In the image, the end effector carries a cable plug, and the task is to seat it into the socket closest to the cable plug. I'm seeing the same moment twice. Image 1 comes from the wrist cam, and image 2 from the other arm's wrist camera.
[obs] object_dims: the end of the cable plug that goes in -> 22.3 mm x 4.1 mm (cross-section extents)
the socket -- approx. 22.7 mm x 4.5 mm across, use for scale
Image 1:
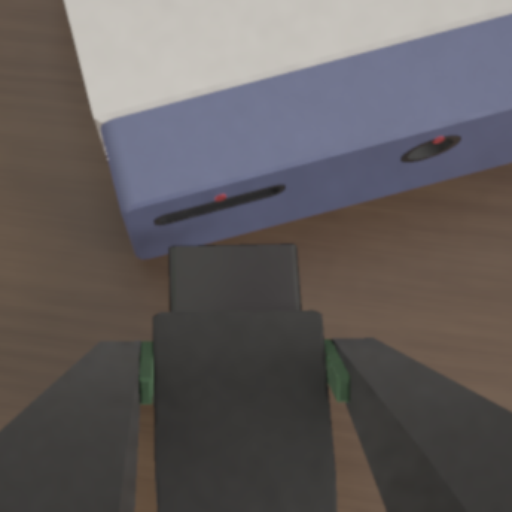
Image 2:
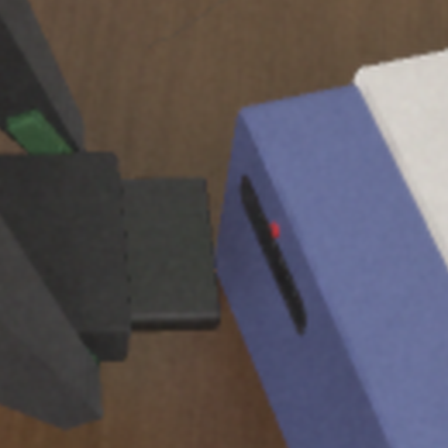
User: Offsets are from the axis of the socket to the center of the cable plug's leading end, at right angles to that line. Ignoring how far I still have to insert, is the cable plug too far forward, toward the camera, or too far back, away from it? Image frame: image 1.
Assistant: It's too far forward.
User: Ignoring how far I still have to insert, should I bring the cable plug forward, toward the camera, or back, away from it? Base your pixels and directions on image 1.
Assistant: I should bring it back.
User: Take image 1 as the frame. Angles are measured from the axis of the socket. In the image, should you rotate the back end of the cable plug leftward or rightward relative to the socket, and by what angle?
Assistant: Rightward, 13.7°
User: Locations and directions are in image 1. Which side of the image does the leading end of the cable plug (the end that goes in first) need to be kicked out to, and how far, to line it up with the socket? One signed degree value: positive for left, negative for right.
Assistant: 13.7°
